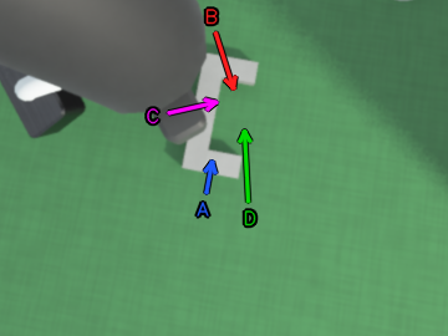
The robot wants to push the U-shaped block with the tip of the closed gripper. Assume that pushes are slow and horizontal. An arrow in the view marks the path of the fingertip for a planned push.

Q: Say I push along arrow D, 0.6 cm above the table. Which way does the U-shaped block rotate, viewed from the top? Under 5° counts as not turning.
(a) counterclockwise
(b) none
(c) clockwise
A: b
